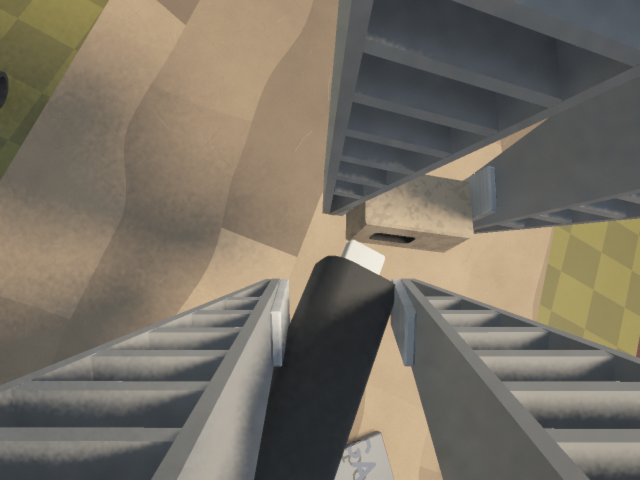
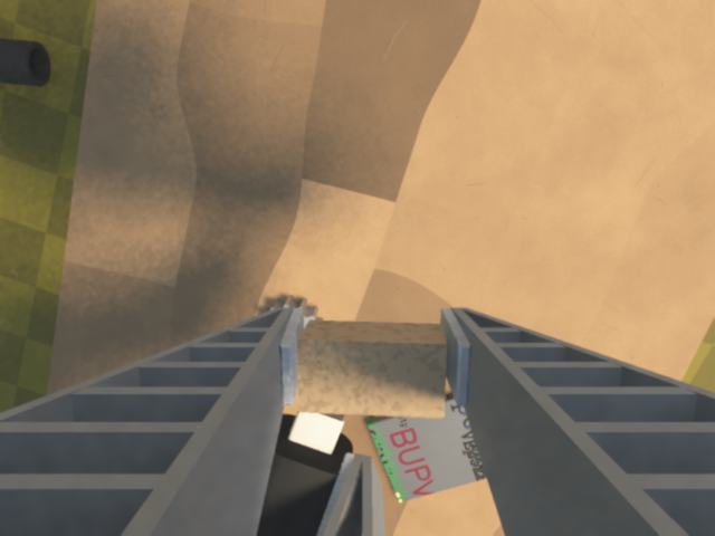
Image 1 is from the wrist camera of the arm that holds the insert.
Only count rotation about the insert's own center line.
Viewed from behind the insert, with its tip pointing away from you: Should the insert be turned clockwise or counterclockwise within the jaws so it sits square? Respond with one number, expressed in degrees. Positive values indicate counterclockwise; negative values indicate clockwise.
22

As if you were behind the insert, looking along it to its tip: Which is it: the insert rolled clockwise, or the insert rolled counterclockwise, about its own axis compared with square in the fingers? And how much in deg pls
clockwise, 22 degrees

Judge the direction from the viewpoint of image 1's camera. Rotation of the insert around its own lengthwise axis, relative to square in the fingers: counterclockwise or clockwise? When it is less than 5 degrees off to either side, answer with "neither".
clockwise
